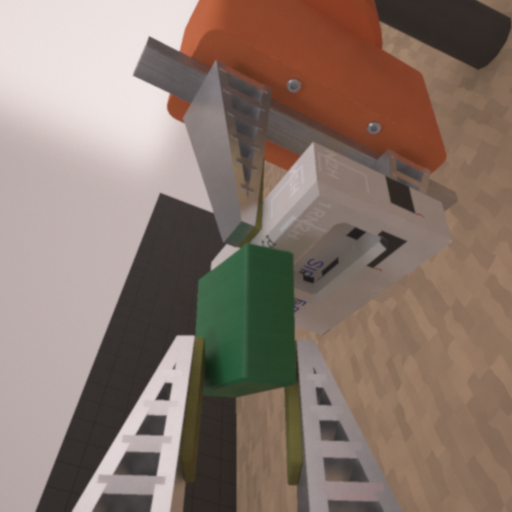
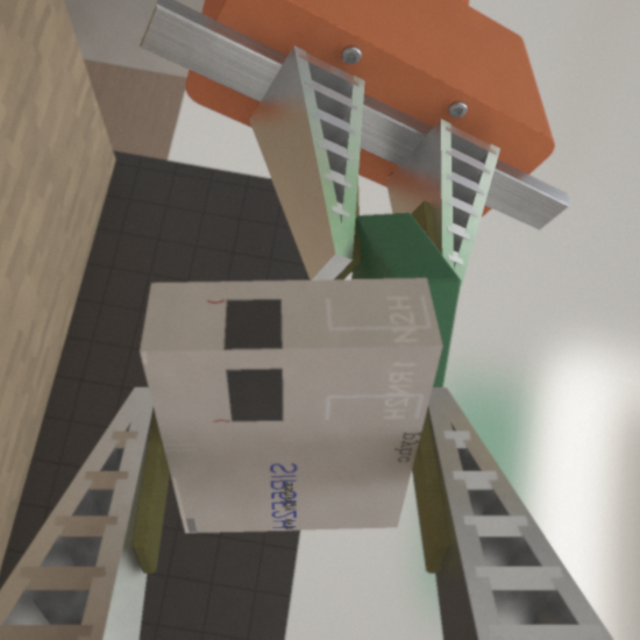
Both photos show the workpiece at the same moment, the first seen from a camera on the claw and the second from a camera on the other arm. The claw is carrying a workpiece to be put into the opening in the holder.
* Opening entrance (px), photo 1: [326, 266]

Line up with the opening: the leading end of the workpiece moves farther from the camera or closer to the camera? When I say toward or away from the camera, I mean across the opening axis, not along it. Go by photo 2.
Closer
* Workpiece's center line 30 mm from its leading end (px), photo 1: [240, 385]

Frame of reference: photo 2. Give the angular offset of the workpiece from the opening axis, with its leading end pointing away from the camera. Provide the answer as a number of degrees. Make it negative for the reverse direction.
-13.0

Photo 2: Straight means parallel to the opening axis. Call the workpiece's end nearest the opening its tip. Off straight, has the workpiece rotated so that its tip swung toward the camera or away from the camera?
Toward the camera
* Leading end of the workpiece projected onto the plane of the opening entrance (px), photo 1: [243, 245]
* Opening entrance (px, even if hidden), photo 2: [298, 365]

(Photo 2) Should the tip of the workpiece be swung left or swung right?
It should be swung left.

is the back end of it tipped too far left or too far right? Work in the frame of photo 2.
left

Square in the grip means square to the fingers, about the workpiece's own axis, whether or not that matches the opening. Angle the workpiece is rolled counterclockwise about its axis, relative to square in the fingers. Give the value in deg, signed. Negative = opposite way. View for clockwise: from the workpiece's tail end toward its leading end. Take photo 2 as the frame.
-25.7
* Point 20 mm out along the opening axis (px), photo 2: [295, 289]
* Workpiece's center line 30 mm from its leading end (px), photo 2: [379, 274]
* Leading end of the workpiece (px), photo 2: [420, 347]

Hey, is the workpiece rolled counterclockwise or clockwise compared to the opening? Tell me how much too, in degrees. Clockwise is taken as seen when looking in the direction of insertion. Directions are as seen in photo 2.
Counterclockwise, 2.4°
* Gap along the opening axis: 6.7 mm
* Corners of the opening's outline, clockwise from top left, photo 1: [275, 287], [340, 226], [384, 244], [315, 300]
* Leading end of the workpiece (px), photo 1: [242, 266]
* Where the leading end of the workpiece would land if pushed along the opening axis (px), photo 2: [426, 375]
